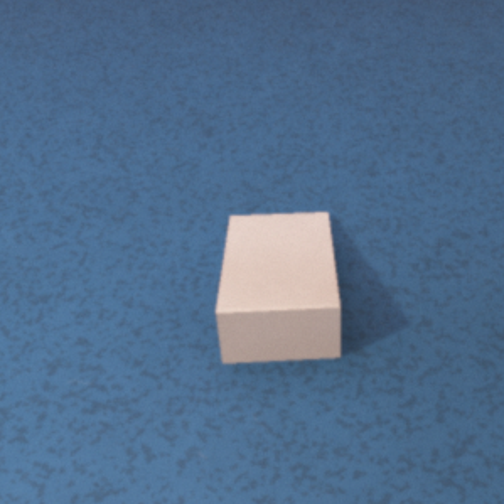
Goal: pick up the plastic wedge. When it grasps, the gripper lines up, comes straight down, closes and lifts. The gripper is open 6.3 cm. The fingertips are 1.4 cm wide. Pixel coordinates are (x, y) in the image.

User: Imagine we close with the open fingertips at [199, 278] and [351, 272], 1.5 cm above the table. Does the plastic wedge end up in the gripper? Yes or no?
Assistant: Yes
